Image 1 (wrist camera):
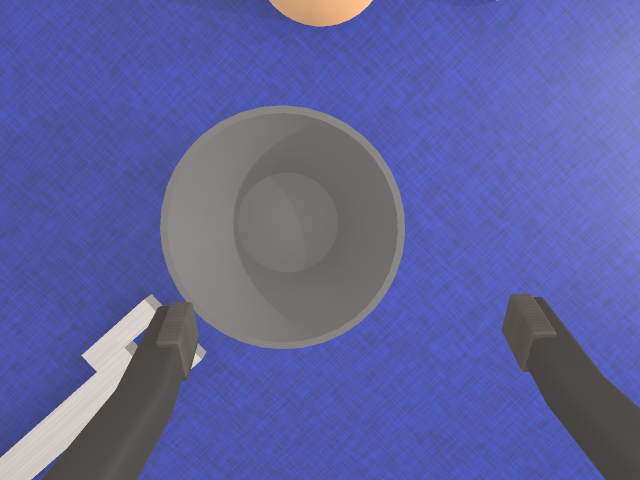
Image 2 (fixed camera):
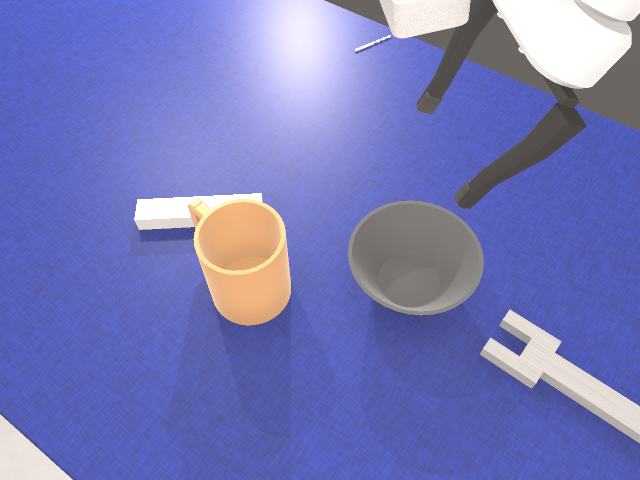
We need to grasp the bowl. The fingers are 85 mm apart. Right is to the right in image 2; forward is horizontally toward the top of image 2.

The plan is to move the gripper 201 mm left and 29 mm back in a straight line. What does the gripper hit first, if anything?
Nothing
